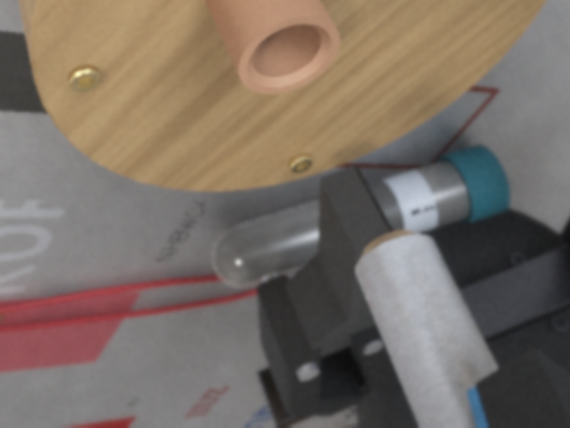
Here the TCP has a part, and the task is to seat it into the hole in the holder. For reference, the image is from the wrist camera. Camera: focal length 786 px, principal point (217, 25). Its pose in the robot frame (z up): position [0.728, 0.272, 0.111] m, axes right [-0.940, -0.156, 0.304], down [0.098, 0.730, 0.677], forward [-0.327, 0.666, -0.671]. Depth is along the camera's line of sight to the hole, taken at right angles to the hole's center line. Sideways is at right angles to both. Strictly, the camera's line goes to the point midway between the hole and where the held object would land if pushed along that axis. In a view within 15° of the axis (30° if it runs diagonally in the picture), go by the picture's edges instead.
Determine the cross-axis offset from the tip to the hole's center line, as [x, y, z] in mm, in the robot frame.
[0.1, 0.1, 0.0]
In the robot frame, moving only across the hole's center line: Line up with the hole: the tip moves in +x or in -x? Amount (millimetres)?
+x, 0.1 mm
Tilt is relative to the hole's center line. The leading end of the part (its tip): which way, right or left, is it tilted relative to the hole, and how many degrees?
Right, 3°
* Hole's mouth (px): (289, 56)
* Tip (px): (389, 245)
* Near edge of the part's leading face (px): (383, 235)
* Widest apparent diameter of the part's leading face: 56 px
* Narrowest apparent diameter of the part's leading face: 24 px
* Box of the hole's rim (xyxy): [255, 29, 324, 82]
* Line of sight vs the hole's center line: 52°
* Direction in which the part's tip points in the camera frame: [-0.26, -0.69, 0.67]
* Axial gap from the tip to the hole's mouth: 31.7 mm
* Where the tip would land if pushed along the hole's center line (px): (290, 56)
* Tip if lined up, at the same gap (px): (388, 246)
